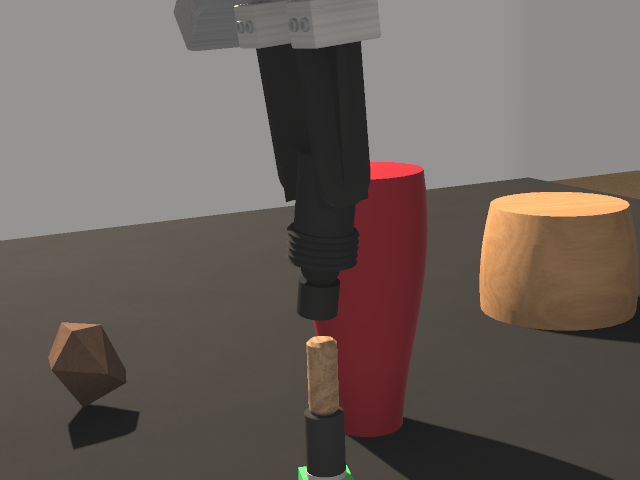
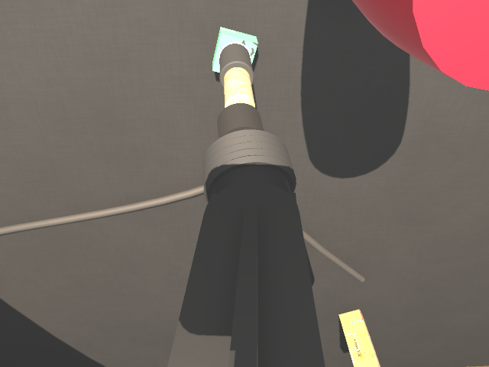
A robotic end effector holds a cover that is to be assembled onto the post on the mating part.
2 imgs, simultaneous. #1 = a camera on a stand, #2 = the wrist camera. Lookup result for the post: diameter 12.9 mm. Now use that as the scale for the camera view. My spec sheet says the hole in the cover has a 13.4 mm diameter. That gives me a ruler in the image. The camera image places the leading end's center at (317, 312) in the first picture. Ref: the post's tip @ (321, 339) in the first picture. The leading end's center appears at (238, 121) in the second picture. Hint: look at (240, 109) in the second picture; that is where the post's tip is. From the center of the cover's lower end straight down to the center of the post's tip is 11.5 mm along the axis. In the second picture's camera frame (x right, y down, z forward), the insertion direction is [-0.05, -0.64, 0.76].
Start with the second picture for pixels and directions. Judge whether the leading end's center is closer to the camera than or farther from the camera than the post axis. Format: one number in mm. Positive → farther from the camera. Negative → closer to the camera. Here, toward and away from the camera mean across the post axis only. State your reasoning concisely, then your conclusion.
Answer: The second picture: leading end at (238, 121), post at (240, 109)
The first picture: leading end at (317, 312), post at (321, 339)
Let g be the gap along the axis, d the offset away from the second picture's camera, and s the offset to the right in the second picture
s ≈ -1.0 mm
In the second picture it looks 4.3 mm out along the axis: 0.47 g + 0.88 d + 0.01 s = 4.3
In the first picture it looks 11.1 mm out along the axis: 0.95 g - 0.27 d + 0.16 s = 11.1
Solving: g = 11.5 mm, d = -1.2 mm
Final answer: -1.2

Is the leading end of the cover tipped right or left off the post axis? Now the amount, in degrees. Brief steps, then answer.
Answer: Leading end at (238, 121)
30 mm back along its center line: (248, 176)
If it were straight, that would be at (243, 167)
The difference has a component of 3.9 px right
At about 3.05 px/mm, that's 3.9 / 3.05 = 1.3 mm
Its tail end leans asin(1.3 / 30) = 2° that way, so its leading end points left
Final answer: 2° left

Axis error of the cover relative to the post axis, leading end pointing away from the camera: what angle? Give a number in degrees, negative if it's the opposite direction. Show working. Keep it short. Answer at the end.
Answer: If it were straight, the cover would be seen about 30° from end-on
It's seen about 38° from end-on
Its tail end leans 38 - 30 = 8° farther from the camera, so its leading end points closer to the camera
Final answer: -8
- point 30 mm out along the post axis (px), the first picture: (319, 270)
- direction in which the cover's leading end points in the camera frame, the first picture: [-0.07, 0.95, 0.30]
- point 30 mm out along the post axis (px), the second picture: (244, 150)
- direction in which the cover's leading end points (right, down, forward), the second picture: [-0.10, -0.74, 0.67]
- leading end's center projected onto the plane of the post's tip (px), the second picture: (237, 107)
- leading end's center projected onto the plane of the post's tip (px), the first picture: (317, 339)

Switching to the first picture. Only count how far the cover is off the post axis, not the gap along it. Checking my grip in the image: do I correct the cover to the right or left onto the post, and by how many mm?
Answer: Right, 1.5 mm
